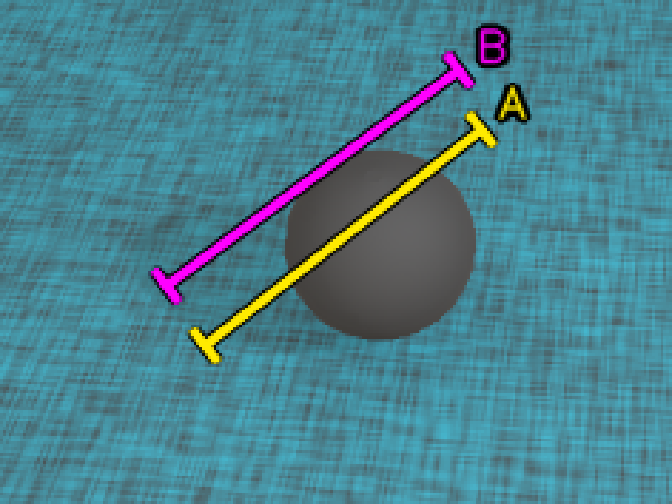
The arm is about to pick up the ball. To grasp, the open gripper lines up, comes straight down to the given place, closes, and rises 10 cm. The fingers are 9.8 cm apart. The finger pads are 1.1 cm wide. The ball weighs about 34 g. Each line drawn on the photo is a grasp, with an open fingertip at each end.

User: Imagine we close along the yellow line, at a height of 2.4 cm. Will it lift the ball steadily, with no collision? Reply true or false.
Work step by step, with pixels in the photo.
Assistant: Open fingertips: (205, 345) and (481, 129)
Way in: clear.
The fingers overlap it by 2.3 cm from their tips.
Width at the pads: 4.5 cm
Once gripped, the pads press on it about 15° from head-on.
Weight: about 34 g
Center of mass: (380, 244), 0.8 cm horizontally from the middle of where it's gripped
The pads can hold that.
Answer: true
